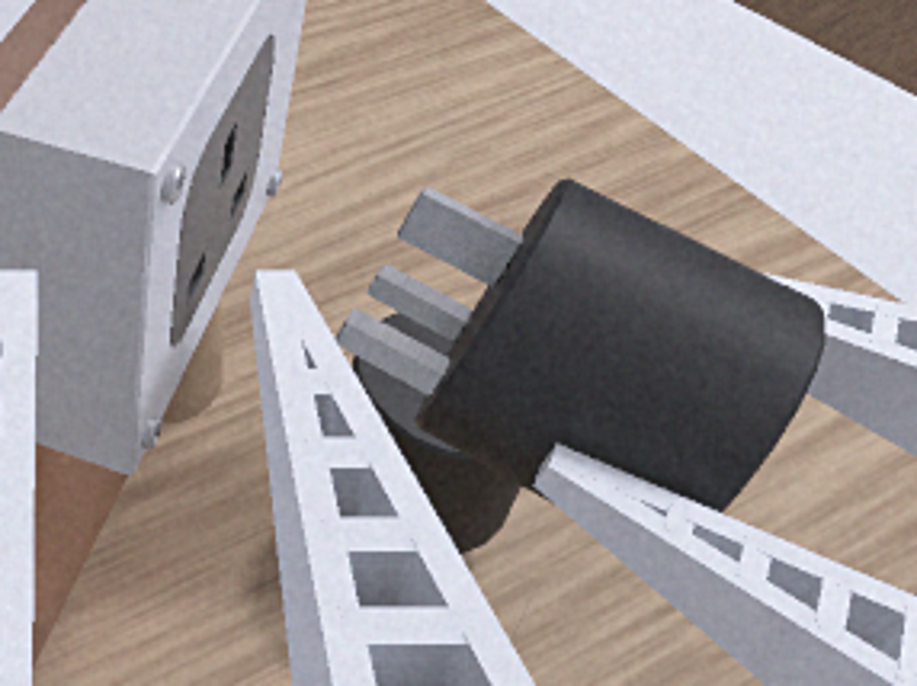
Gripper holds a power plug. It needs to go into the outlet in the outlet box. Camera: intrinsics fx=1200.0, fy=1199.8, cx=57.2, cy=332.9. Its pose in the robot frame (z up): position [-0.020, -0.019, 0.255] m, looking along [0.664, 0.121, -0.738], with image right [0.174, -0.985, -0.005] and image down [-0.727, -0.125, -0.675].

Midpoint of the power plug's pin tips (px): [387, 251]
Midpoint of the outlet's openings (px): [223, 192]
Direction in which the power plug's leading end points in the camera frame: [-0.84, -0.49, 0.23]
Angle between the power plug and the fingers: 2°
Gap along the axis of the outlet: 27 mm
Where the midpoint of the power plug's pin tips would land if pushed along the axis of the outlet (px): [221, 204]
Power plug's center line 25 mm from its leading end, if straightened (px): [551, 297]

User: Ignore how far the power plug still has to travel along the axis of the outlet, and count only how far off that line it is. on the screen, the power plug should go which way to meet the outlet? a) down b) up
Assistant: b

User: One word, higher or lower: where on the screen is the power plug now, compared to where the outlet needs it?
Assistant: lower

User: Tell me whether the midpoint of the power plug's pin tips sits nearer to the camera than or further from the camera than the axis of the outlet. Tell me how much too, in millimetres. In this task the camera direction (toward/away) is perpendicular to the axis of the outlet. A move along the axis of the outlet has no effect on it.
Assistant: Can't tell exactly from this view: somewhere between 6 mm nearer and 6 mm further. I'd look again from closer, or from another side.

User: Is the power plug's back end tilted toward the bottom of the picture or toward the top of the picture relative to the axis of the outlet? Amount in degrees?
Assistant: 12° down

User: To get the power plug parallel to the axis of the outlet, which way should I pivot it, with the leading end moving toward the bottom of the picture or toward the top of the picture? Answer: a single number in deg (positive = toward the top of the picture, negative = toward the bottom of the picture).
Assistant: -12

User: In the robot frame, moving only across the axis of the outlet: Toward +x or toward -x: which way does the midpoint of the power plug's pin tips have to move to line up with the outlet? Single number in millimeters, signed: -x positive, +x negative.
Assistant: 0

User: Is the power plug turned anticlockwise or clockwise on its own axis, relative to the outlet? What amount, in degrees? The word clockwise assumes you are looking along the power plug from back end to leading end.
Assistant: 21° clockwise

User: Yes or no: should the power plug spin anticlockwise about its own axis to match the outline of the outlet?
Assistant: Yes

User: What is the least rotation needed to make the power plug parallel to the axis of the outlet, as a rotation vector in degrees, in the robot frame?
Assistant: [-9, 2, 8]

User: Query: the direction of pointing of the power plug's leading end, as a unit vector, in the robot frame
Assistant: [0.36, 0.92, 0.17]
